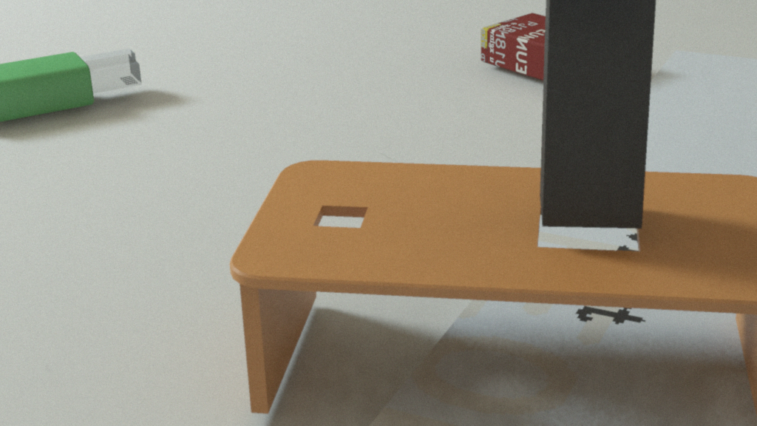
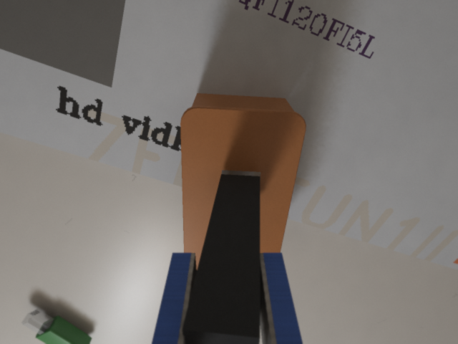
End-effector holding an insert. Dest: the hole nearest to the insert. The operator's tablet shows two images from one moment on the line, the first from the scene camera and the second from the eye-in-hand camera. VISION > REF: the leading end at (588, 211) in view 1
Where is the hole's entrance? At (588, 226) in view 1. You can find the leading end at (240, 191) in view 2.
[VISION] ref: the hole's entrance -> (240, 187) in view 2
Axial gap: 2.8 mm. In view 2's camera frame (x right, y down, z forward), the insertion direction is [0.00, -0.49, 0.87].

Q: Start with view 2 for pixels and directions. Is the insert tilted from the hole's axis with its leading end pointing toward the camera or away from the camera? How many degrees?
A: Away, 1 deg
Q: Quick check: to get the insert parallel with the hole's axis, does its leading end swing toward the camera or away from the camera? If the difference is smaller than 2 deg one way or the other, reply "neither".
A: neither
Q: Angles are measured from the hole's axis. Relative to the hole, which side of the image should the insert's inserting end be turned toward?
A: Left
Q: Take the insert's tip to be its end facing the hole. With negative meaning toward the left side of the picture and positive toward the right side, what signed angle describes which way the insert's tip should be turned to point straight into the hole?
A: -6°
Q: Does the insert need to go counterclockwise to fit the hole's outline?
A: No
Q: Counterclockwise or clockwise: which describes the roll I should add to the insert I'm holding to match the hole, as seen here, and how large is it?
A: Clockwise, 3°.
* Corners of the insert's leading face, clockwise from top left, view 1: (539, 195), (632, 197), (641, 228), (542, 226)
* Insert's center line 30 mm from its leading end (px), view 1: (597, 31)
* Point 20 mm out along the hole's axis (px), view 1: (594, 113)
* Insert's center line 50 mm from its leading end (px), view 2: (227, 299)
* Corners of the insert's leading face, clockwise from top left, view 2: (221, 174), (260, 176), (258, 208), (221, 205)
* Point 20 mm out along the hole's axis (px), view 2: (242, 218)
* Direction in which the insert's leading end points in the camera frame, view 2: [0.11, -0.48, 0.87]
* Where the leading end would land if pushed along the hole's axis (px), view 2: (239, 187)
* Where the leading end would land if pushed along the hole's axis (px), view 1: (588, 226)
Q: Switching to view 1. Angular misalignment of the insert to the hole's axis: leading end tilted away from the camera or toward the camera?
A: Toward
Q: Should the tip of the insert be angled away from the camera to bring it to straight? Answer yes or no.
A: yes
